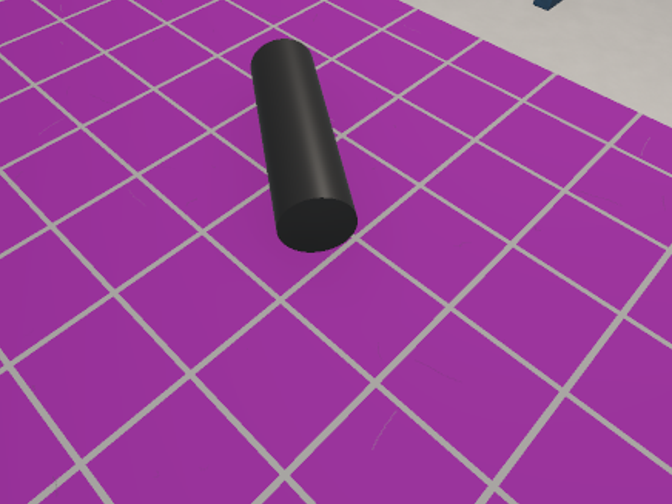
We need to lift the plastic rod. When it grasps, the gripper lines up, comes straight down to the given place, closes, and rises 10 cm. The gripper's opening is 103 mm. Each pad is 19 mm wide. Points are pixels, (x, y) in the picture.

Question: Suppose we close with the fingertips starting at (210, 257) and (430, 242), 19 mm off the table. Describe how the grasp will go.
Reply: The fingers miss it, and close on air.
